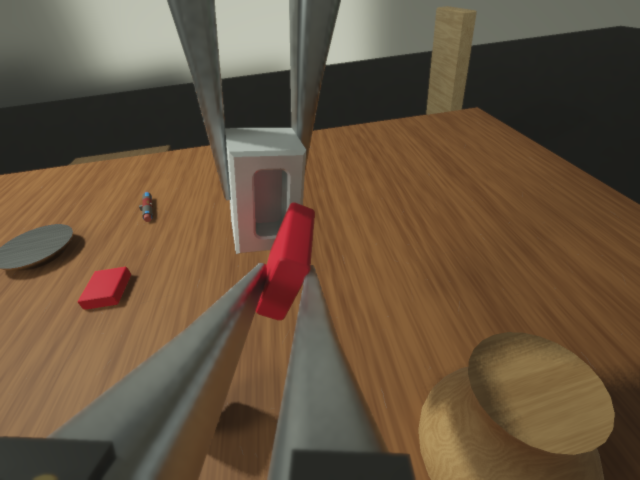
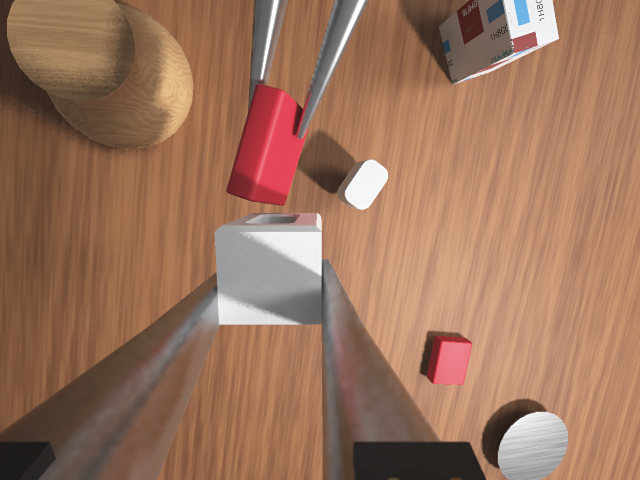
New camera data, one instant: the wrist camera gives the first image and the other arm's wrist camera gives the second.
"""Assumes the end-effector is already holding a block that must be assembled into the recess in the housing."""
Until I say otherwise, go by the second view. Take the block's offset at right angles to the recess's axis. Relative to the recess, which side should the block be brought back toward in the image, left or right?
Right
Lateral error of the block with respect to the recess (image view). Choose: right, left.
Left
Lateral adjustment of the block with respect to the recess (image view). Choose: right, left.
Right
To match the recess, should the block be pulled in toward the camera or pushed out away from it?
Pulled in
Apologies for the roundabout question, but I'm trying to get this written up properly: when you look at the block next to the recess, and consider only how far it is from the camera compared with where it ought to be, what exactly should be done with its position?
Move it closer to the camera
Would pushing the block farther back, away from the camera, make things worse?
Yes
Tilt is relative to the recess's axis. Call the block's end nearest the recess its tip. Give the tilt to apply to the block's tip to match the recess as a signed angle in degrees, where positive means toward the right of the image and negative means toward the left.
+18°
